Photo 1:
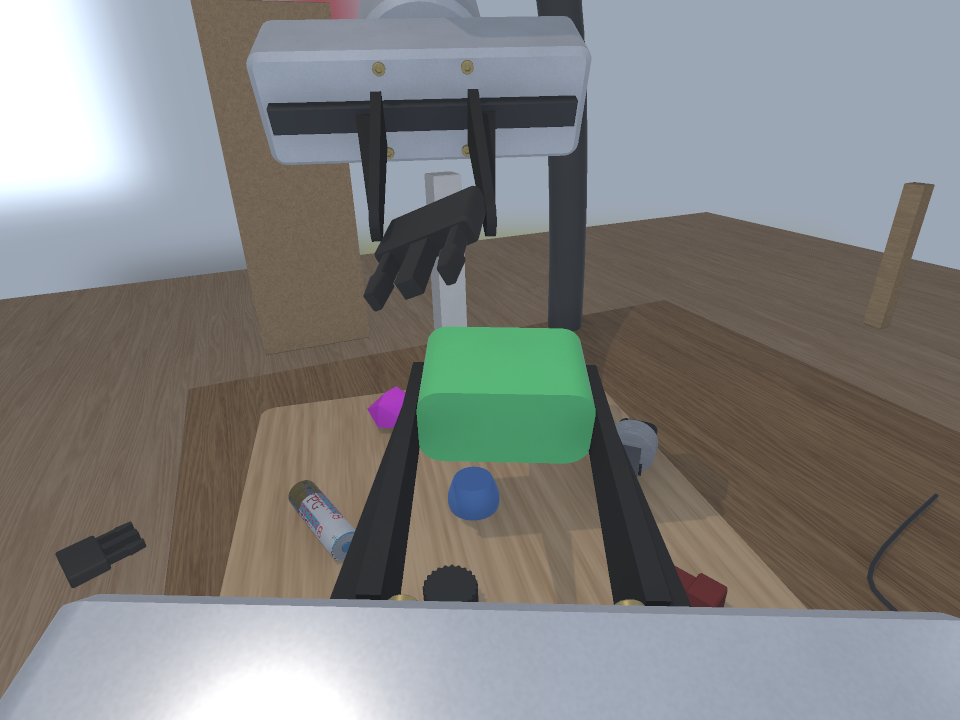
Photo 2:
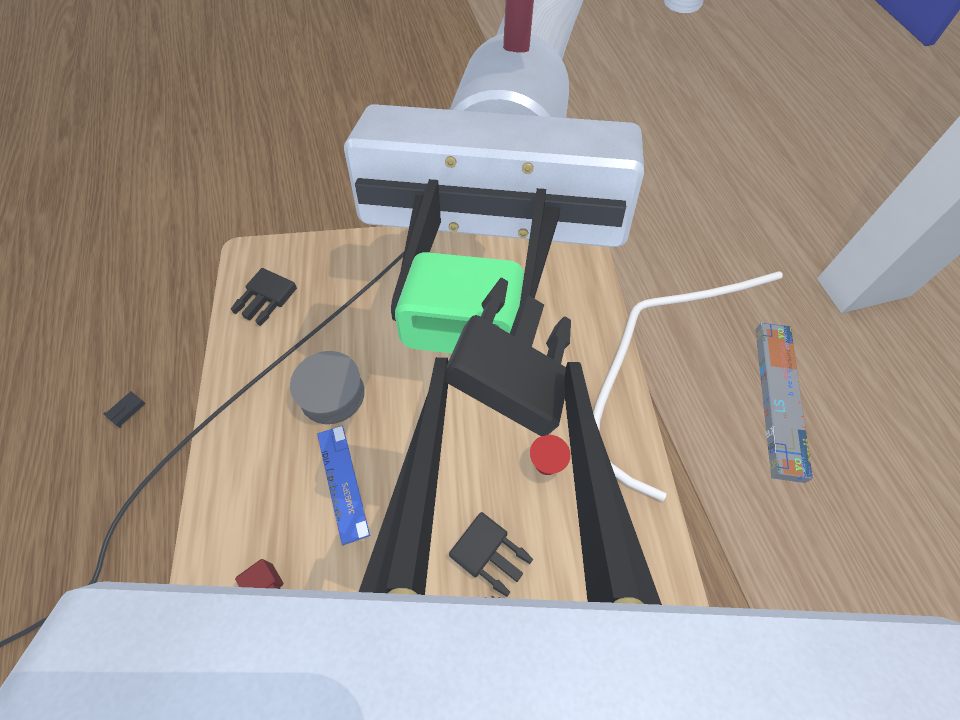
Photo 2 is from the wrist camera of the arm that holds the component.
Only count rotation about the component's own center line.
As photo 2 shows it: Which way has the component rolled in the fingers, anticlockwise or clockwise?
clockwise
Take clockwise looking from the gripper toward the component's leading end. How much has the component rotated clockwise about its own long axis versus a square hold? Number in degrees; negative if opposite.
27.0
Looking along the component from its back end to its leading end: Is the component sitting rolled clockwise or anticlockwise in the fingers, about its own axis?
clockwise
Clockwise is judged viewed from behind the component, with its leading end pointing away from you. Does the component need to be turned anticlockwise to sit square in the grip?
yes
